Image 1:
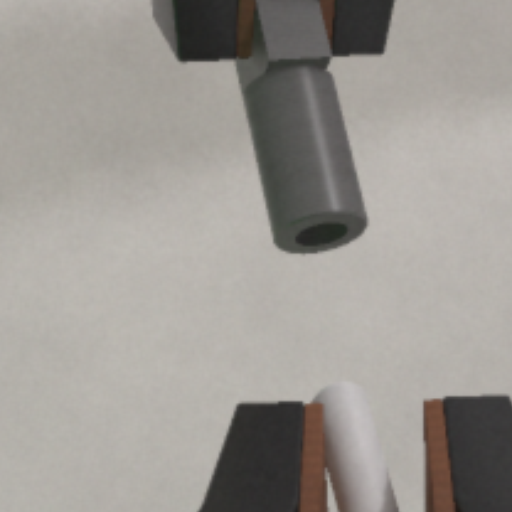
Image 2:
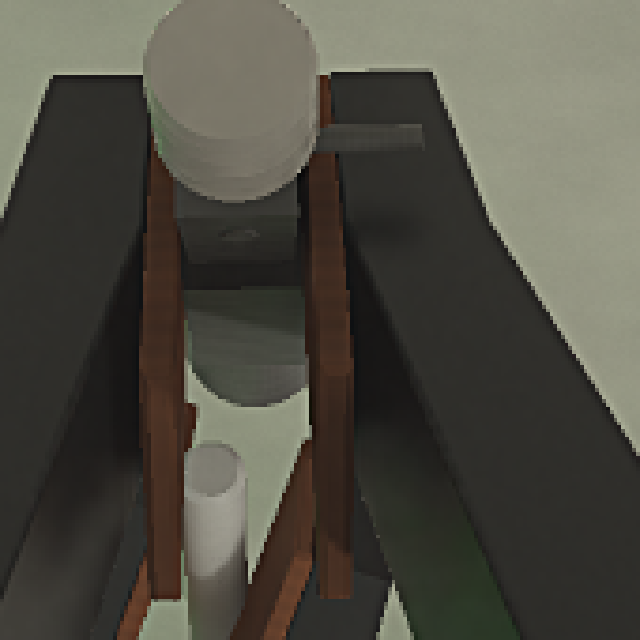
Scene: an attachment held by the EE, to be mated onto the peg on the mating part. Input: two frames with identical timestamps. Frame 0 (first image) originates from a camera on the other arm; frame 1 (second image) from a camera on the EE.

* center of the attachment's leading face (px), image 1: (321, 234)
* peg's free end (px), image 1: (336, 393)
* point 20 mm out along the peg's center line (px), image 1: (295, 241)
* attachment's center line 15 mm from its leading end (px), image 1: (295, 121)
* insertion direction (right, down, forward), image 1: [0.24, 0.79, -0.57]
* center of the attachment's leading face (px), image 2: (254, 336)
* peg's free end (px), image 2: (211, 470)
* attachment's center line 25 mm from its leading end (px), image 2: (246, 244)
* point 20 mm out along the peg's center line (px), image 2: (206, 368)
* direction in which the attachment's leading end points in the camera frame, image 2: [0.03, 0.46, 0.89]
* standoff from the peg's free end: 22 mm
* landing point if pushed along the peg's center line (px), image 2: (255, 450)
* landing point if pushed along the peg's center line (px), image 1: (368, 398)

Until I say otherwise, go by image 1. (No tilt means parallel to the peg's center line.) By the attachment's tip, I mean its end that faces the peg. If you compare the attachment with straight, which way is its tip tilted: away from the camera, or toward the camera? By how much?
Away from the camera, 11 degrees

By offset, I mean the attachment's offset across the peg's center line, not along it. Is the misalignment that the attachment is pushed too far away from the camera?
Yes

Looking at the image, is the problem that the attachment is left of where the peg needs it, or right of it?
It's right of it.

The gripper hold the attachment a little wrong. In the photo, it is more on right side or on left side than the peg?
Right side

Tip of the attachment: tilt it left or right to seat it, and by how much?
Right by 3°

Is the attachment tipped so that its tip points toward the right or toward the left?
Its tip points toward the left.

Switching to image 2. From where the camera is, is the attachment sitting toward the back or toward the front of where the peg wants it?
back

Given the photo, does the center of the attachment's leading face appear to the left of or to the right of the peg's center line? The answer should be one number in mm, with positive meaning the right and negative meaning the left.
4

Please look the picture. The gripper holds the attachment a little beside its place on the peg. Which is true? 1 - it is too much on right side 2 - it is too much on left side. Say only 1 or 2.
1

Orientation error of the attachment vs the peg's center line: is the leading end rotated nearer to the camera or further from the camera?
further

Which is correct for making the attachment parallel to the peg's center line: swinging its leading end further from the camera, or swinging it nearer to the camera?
nearer
